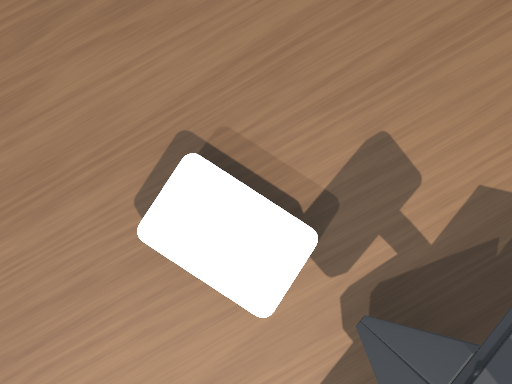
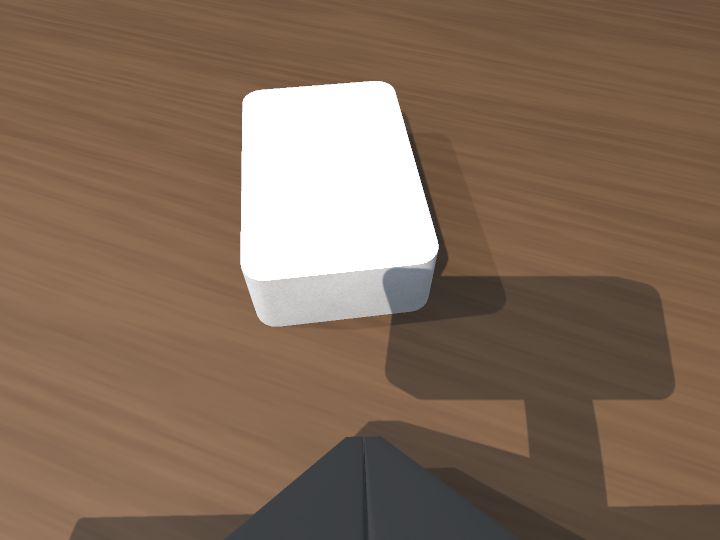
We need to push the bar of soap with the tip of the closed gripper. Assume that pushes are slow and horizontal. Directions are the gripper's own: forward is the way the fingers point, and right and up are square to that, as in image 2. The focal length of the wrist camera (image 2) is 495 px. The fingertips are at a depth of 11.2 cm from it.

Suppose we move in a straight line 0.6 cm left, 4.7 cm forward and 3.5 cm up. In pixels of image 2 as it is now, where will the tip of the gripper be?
(338, 256)

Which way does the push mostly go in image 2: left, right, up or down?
up

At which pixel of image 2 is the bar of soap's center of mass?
(330, 192)

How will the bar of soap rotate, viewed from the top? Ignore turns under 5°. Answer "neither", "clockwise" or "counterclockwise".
neither
